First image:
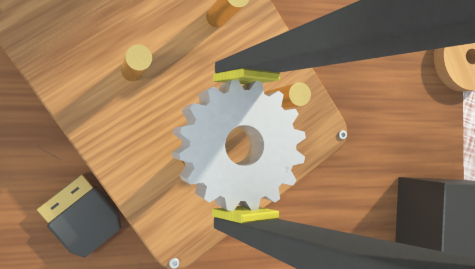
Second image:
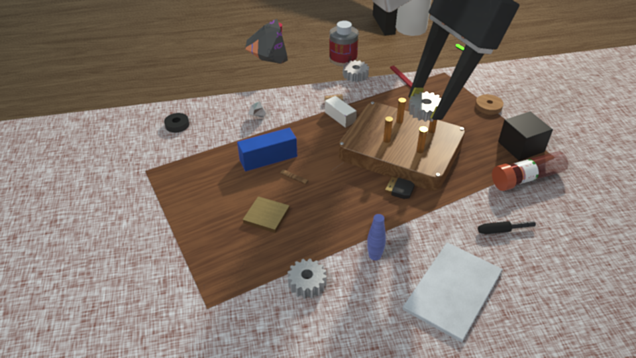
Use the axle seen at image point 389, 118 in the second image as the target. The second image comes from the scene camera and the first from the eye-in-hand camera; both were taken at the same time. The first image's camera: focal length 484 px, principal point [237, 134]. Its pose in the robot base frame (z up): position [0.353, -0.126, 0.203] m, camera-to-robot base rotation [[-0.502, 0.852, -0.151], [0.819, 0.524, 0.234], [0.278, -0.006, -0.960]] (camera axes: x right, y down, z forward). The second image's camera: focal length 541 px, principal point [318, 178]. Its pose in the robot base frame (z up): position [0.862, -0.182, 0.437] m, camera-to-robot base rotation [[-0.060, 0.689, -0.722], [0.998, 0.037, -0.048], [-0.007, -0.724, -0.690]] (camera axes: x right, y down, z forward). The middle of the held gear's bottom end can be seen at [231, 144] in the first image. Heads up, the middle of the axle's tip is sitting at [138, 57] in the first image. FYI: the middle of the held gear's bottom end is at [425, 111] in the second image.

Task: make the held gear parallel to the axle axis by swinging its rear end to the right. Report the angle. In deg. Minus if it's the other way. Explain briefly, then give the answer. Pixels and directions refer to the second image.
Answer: Lower end at [425, 111]
10 mm back along its center line: [426, 104]
If it were straight, that would be at [426, 104]
The difference has a component of 0.0 px to the left
At about 0.86 px/mm, that's 0.0 / 0.86 = 0.0 mm
Its rear end leans asin(0.0 / 10) = 0° that way
Answer: 0

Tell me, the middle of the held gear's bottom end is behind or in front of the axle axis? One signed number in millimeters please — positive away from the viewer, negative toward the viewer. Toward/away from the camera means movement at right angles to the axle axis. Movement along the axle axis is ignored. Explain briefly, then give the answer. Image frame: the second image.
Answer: Lower end at [425, 111], axle at [389, 118]
Gap along the axis ≈ 21.3 mm
Pushed straight on, it lands at [422, 125]
Its miss has a component of 2.9 px toward the viewer
Scale that way ≈ 0.49 px/mm
Offset = 2.9 / 0.49 = 5.9 mm
Answer: -5.9

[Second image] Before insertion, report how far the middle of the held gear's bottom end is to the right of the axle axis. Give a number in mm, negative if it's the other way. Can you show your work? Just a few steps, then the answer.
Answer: Lower end at [425, 111], axle at [389, 118]
Gap along the axis ≈ 21.3 mm
Pushed straight on, it lands at [422, 125]
Its miss has a component of 34.4 px to the right
Scale that way ≈ 0.82 px/mm
Offset = 34.4 / 0.82 = 42.0 mm
Answer: 42.0
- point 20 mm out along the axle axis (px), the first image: [144, 47]
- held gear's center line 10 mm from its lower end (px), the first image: [240, 145]
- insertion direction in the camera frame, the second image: [0.01, 0.72, 0.69]
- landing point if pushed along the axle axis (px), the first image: [216, 143]
